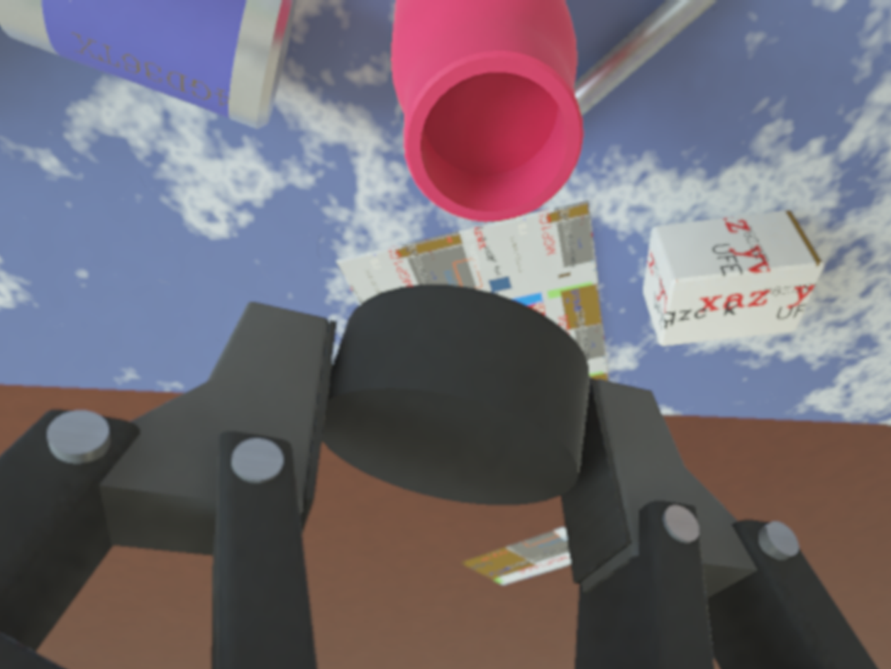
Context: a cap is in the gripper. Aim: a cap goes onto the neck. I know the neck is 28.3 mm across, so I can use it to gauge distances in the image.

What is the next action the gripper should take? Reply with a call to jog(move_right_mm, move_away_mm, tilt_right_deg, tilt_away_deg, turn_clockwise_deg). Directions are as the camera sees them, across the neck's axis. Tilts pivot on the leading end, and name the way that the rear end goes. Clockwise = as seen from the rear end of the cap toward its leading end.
jog(6.7, -13.6, 14, -9, 0)
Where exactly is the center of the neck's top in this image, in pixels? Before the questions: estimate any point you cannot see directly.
[493, 148]
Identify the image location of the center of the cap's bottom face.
[465, 363]
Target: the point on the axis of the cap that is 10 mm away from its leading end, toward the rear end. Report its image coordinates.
[451, 424]
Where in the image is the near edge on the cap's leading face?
[448, 282]
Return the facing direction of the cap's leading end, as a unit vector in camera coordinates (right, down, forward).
[0.19, -0.87, 0.46]
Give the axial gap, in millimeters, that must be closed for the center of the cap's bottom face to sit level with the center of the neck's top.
32.4 mm
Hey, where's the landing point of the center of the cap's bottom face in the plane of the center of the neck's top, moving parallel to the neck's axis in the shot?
[459, 224]
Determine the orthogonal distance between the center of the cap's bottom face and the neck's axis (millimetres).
15.2 mm
